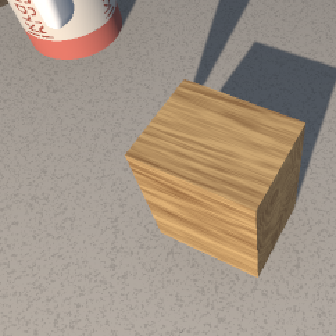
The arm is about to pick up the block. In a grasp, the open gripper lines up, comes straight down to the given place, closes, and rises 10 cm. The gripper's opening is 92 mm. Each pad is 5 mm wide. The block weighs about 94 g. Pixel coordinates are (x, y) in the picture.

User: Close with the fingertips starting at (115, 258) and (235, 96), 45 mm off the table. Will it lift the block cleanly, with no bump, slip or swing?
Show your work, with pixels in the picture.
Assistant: Way in: clear.
The fingers overlap it by 20 mm from their tips.
Width at the pads: 43 mm
Once gripped, the pads press on it head-on.
Weight: about 94 g
Center of mass: (223, 185), 15 mm horizontally from the middle of where it's gripped
The pads can hold that.
Answer: Yes.
